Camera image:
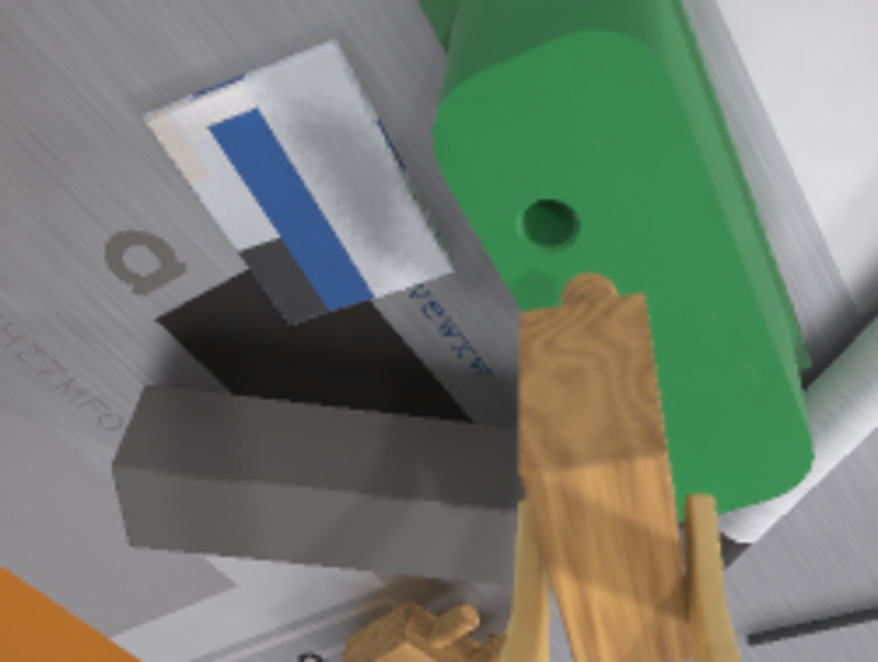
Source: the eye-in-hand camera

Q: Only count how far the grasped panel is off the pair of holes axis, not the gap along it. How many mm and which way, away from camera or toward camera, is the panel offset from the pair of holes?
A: 5 mm toward the camera.
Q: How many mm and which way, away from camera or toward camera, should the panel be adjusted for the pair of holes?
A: 5 mm away from the camera.
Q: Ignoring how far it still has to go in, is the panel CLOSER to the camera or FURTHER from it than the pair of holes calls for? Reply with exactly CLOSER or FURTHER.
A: CLOSER
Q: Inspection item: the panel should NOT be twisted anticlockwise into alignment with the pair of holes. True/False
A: False
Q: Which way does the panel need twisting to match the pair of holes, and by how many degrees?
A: Counterclockwise, 14.3°
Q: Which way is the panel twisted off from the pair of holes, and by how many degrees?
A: Clockwise, 14.3°
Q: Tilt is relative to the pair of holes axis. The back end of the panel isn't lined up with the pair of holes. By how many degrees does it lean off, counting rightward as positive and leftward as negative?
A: +2.5°
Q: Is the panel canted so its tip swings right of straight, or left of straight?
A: Left
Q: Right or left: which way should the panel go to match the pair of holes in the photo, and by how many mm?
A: Left, 4 mm
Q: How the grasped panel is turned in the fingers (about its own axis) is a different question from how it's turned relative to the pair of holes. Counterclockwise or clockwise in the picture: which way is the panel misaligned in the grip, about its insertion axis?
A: counterclockwise
